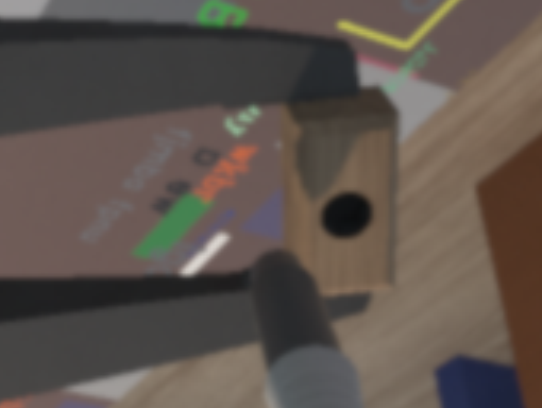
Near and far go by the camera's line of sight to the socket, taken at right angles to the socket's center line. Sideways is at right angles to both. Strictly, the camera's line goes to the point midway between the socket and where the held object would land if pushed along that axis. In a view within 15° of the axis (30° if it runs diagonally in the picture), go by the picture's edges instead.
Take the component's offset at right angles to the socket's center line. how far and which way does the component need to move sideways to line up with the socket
15.3 mm right
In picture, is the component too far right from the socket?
No
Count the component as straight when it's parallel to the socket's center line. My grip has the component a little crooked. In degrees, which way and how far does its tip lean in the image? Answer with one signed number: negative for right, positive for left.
-2°
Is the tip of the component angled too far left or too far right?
Too far right
